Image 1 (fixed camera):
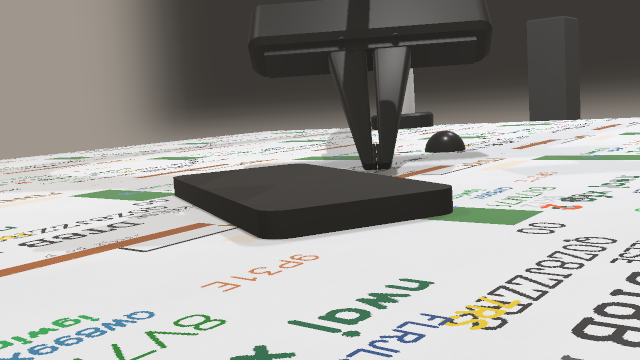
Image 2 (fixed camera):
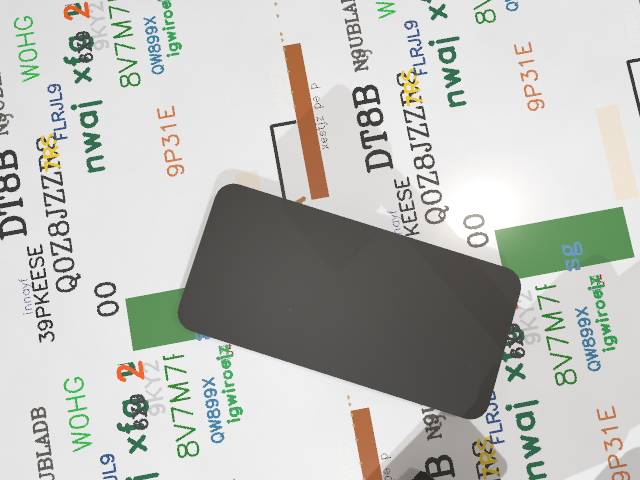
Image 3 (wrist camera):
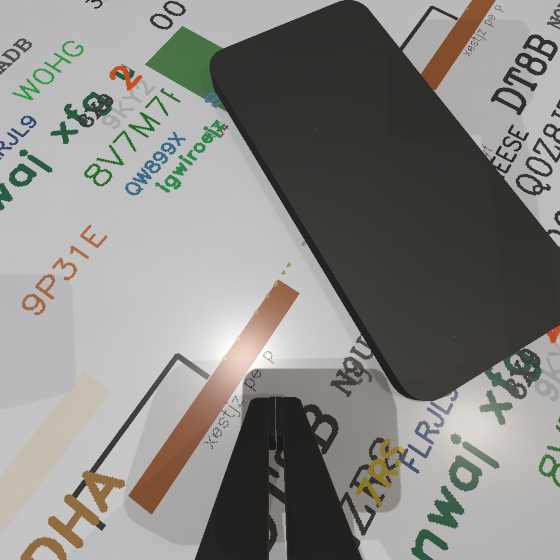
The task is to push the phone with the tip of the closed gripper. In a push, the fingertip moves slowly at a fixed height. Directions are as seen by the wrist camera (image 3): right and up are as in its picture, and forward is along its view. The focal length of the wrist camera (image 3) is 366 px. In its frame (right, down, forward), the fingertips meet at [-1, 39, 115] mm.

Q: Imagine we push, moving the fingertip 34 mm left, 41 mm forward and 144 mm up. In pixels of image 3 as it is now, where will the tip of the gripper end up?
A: [197, 34]

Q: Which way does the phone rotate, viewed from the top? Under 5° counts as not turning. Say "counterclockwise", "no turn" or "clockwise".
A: no turn
